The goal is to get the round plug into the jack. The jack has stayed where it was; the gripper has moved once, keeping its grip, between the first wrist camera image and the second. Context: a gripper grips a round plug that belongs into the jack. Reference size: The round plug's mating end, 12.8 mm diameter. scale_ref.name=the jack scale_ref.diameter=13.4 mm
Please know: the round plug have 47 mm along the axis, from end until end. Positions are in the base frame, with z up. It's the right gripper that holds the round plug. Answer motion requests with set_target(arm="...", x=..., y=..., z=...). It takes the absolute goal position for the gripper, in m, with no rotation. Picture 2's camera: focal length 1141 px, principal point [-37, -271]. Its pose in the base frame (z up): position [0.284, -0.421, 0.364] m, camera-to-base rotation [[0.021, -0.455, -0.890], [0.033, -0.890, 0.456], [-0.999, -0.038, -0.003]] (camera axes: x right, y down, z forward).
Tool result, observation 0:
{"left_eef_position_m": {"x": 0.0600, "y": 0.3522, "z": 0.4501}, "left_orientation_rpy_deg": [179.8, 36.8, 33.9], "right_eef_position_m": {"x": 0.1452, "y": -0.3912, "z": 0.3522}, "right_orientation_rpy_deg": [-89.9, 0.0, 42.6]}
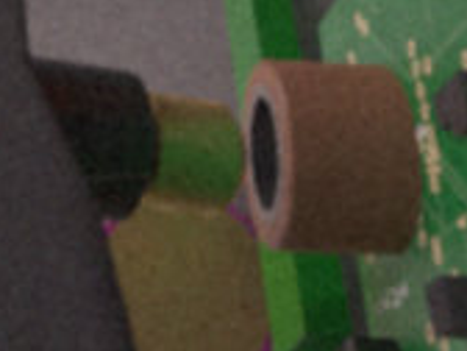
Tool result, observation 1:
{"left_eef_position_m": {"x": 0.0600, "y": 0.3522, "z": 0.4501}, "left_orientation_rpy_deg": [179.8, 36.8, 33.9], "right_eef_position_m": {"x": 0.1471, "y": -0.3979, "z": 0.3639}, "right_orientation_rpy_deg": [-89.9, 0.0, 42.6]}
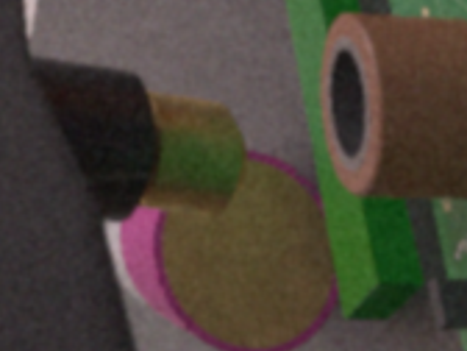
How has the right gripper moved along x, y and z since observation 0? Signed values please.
{"x": 0.0019, "y": -0.0067, "z": 0.0117}
